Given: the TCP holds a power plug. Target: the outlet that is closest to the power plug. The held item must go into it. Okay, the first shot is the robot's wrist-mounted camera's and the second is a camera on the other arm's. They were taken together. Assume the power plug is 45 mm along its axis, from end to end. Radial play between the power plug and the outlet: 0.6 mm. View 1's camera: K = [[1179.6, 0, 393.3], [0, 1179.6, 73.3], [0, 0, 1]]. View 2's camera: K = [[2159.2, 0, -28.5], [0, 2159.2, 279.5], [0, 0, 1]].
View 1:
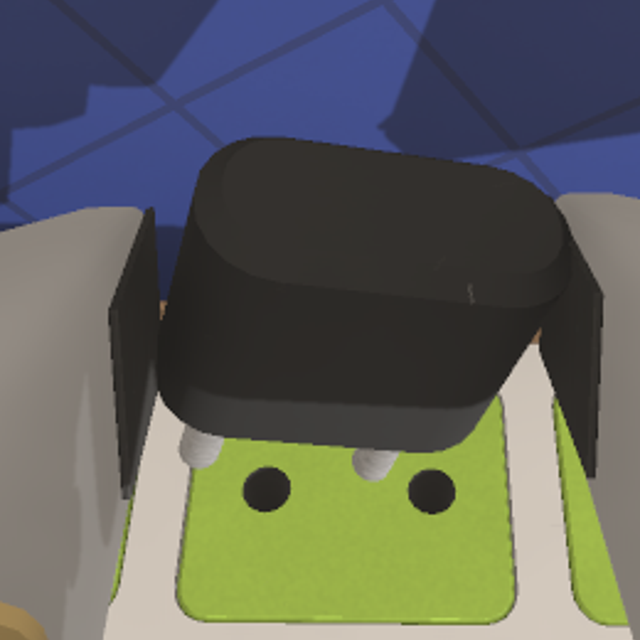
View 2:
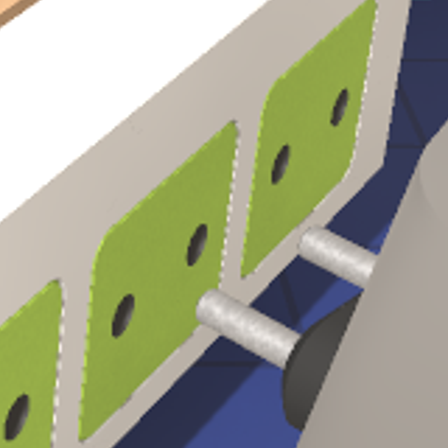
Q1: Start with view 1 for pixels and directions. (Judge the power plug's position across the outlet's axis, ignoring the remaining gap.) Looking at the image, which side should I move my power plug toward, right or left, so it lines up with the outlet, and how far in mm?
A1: Right, 7 mm
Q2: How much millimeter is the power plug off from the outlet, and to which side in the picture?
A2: 7 mm to the left
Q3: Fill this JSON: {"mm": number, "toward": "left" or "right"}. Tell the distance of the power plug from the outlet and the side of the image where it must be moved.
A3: {"mm": 7, "toward": "right"}
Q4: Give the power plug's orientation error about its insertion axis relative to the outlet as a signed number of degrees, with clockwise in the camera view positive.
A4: -3°
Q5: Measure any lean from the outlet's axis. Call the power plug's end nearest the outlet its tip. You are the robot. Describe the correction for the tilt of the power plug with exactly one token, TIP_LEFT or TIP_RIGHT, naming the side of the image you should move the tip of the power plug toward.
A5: TIP_RIGHT
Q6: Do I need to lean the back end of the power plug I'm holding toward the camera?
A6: No.
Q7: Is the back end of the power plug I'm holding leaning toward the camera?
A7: Yes.
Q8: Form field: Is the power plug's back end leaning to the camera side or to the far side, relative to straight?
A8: The back end leans 2° to the camera side.
